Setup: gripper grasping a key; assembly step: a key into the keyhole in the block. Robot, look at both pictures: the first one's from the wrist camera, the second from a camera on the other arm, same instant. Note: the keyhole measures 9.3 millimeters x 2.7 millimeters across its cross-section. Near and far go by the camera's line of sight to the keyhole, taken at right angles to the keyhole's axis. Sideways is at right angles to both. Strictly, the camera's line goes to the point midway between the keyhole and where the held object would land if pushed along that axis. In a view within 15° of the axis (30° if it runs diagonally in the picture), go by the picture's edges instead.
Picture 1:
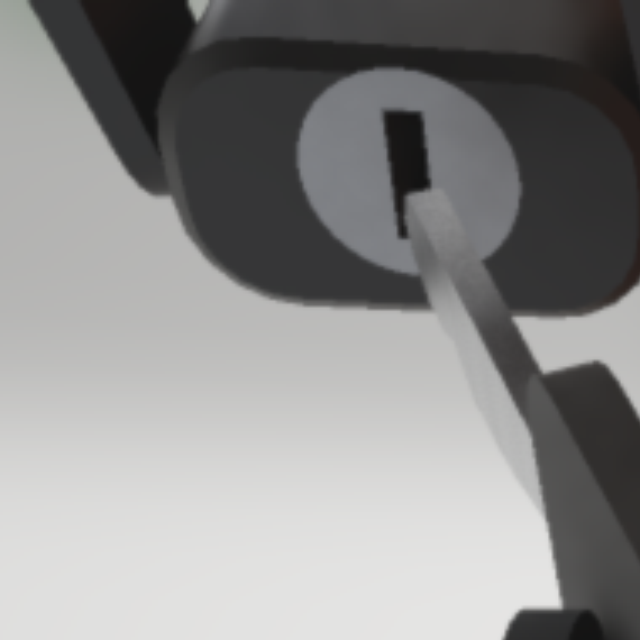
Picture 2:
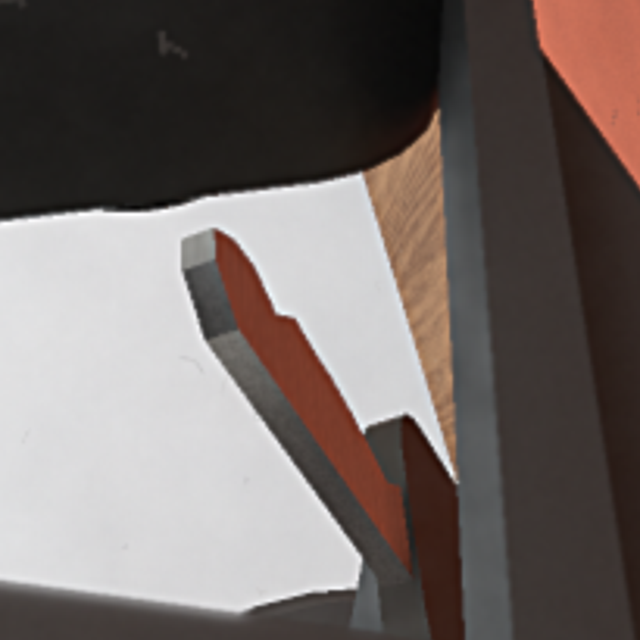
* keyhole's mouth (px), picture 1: (410, 176)
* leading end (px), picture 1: (425, 232)
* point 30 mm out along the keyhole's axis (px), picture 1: (335, 430)
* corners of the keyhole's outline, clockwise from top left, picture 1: (381, 108), (422, 111), (437, 240), (398, 238)
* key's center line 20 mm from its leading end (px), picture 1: (513, 402)
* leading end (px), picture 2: (198, 248)
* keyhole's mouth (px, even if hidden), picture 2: (143, 122)
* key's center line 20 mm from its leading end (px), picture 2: (327, 435)
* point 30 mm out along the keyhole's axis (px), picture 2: (184, 464)
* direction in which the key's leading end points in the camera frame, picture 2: [-0.40, -0.71, -0.58]
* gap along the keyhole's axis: 9 mm
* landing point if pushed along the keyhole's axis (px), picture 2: (186, 128)
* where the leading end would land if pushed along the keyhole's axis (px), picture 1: (444, 164)
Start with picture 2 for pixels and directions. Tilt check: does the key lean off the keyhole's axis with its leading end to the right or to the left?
left
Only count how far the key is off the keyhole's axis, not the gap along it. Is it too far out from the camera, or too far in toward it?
Too far in toward the camera, 1 mm.
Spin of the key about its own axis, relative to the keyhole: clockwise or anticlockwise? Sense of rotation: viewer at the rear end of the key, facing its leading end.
anticlockwise
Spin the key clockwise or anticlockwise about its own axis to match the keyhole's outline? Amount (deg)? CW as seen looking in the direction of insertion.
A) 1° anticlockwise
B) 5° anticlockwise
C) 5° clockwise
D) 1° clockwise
C
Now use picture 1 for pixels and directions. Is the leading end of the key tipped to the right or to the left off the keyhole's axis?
left
